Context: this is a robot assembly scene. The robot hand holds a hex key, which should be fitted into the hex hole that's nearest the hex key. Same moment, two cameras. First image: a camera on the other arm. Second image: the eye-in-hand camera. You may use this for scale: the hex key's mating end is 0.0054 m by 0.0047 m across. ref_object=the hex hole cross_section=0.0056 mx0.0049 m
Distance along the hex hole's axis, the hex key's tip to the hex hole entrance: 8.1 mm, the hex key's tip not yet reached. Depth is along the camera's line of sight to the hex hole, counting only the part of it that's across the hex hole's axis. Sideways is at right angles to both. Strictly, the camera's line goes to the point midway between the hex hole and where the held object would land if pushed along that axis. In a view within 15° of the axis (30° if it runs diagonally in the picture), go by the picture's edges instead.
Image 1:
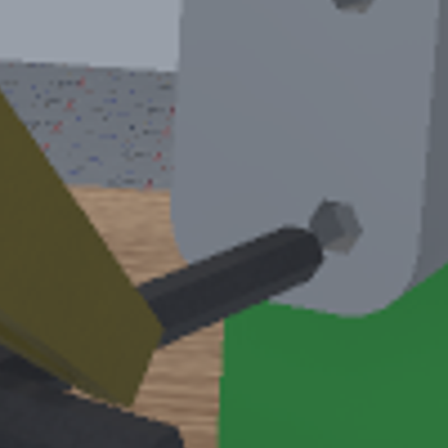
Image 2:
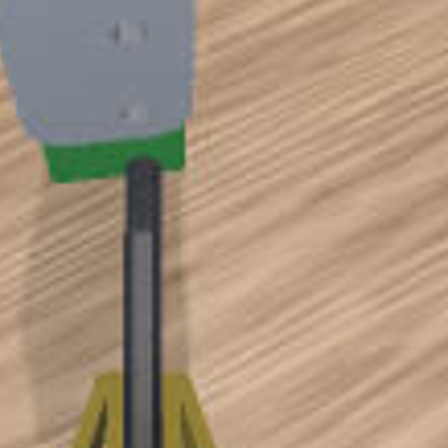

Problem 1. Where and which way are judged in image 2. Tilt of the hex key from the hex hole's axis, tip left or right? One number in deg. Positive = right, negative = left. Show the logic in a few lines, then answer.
Tip at (143, 162)
30 mm back along its center line: (142, 357)
If it were straight, that would be at (165, 356)
The difference has a component of 23.0 px left
At about 7.22 px/mm, that's 23.0 / 7.22 = 3.2 mm
Its rear end leans asin(3.2 / 30) = 6° that way, so its tip points right
So: +6
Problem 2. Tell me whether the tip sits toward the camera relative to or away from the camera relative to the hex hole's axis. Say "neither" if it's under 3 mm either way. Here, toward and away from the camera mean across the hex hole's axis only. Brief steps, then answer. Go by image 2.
Image 2: tip at (143, 162), hex hole at (137, 113)
Image 1: tip at (301, 252), hex hole at (335, 227)
Let g be the gap along the axis, d the offset away from image 2's camera, and s the offset to the right in image 2
s ≈ 0.0 mm
In image 2 it looks 7.4 mm out along the axis: 0.88 g + 0.47 d = 7.4
In image 1 it looks 0.4 mm across the axis (down is positive): 0.81 d + 0.59 s = 0.4
Solving: g = 8.1 mm, d = 0.5 mm
So: neither
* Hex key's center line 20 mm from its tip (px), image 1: (183, 302)
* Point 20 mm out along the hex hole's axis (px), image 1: (247, 277)
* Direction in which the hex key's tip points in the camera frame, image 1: [0.47, -0.18, 0.86]
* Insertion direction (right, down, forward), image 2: [-0.11, -0.98, 0.17]
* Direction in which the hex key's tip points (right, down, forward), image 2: [0.00, -0.98, 0.17]
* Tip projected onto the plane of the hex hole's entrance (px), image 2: (137, 115)
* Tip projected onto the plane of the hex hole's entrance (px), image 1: (335, 232)
